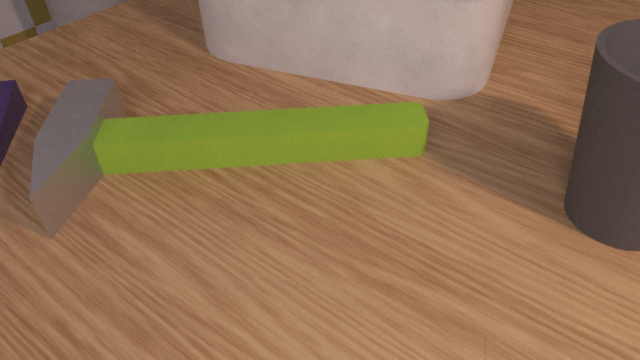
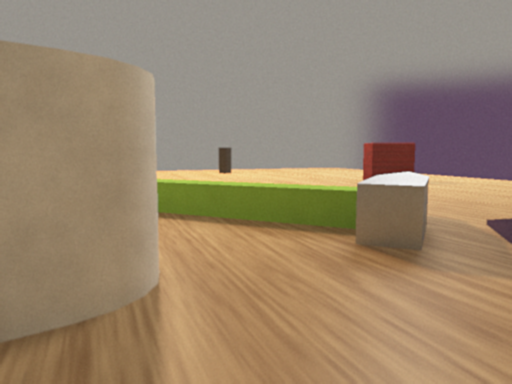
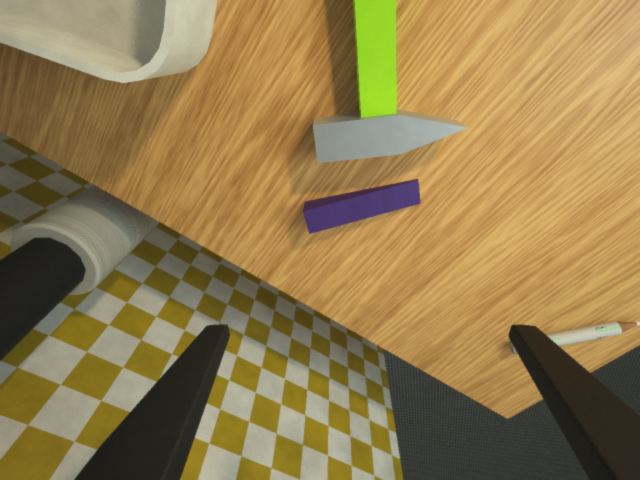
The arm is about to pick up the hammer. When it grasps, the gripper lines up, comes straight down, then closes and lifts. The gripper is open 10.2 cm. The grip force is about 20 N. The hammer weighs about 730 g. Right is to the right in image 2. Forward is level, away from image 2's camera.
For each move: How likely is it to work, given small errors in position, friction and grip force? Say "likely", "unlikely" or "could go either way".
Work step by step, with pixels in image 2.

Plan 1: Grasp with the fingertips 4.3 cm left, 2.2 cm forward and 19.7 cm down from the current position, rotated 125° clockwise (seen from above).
Open fingertips: (301, 201) and (423, 228)
Their height above the table: 1.1 cm
Way in: a finger hits the hammer at (304, 185).
Answer: unlikely
